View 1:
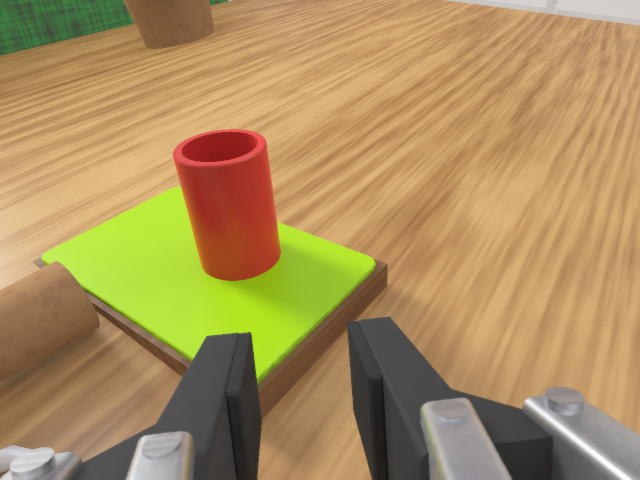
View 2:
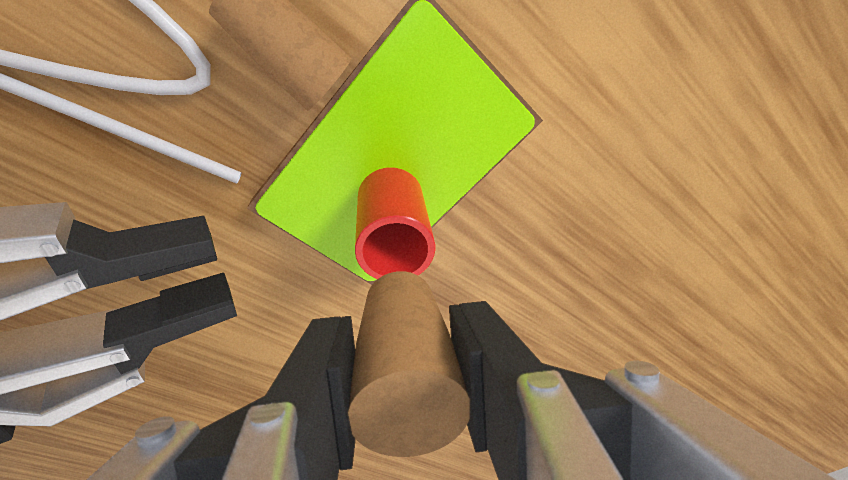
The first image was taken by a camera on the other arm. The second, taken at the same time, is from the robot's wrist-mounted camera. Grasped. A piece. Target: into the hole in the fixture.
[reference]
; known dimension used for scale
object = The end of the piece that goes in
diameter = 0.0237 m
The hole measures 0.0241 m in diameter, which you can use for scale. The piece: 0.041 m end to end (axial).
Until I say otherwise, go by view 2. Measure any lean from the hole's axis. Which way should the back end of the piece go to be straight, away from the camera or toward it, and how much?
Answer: Away from the camera, 6.3 degrees.
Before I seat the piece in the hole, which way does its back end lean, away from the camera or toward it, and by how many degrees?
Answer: Toward the camera, by 6.3 degrees.
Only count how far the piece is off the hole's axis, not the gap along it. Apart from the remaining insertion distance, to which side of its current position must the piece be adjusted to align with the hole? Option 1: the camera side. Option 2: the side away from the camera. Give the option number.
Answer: 2
